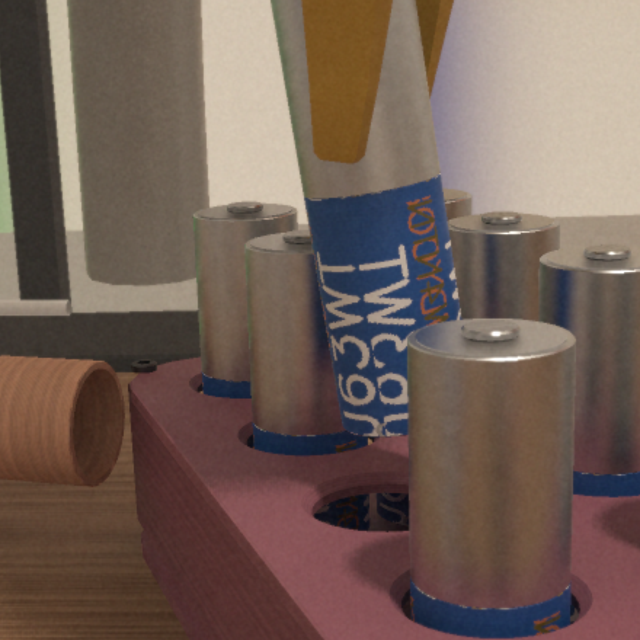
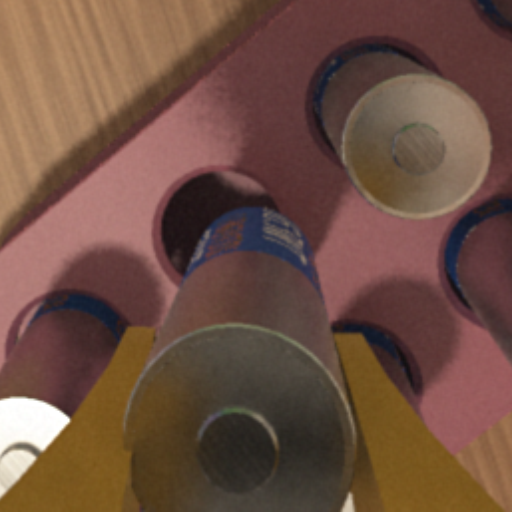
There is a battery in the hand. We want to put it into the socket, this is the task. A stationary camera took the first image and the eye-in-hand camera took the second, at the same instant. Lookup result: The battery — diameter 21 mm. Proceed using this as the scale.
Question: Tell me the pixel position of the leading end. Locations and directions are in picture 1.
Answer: [408, 416]
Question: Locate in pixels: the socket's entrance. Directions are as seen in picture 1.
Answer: [385, 500]
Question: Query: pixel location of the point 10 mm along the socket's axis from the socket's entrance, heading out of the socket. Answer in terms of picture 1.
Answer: [384, 440]
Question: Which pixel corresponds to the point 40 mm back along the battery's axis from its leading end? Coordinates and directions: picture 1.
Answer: [368, 166]
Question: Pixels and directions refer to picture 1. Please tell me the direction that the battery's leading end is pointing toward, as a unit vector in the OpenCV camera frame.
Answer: [0.18, 0.95, 0.25]
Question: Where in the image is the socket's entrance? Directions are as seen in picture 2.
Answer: [221, 234]
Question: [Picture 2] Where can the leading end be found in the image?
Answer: [254, 267]
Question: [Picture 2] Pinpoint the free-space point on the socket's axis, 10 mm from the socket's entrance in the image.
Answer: [219, 252]
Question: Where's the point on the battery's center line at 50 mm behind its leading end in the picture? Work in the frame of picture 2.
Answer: [245, 367]
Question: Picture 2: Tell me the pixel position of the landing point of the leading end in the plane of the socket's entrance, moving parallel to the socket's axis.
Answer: [253, 244]
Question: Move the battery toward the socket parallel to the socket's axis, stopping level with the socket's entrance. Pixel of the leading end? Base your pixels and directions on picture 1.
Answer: [409, 488]
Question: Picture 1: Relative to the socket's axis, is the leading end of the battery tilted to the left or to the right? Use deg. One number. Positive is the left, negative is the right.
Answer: -7.8
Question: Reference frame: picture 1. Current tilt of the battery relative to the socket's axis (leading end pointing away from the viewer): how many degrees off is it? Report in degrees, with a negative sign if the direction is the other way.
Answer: -0.8
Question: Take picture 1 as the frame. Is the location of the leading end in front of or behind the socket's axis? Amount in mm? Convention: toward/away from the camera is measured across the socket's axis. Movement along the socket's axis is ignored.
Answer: behind, 5.2 mm
